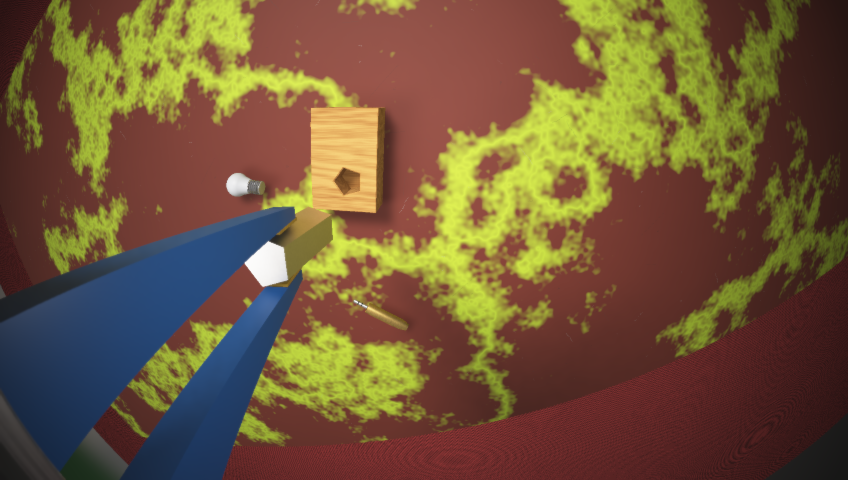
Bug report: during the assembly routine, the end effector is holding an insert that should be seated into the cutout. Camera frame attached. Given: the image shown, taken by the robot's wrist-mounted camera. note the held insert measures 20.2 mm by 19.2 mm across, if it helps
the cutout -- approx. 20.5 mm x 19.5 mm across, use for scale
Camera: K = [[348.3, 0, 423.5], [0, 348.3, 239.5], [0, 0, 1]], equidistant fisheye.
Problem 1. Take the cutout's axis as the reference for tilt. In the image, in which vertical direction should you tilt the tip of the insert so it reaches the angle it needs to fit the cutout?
Up

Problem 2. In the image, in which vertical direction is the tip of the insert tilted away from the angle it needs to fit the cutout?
Down

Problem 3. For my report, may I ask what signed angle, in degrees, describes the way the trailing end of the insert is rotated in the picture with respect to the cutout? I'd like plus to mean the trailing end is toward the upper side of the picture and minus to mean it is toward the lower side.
+4°

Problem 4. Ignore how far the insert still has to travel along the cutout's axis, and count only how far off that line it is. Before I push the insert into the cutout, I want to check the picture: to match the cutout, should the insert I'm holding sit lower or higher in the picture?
higher

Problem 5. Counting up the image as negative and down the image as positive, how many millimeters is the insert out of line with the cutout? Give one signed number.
+2.7 mm

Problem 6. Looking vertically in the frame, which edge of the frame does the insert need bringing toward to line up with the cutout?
The top edge

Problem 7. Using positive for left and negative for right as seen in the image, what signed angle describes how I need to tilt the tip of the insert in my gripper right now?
2°

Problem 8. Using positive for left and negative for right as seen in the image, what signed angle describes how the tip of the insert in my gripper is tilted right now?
-2°

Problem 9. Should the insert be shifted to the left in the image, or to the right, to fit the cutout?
It should be shifted to the left.
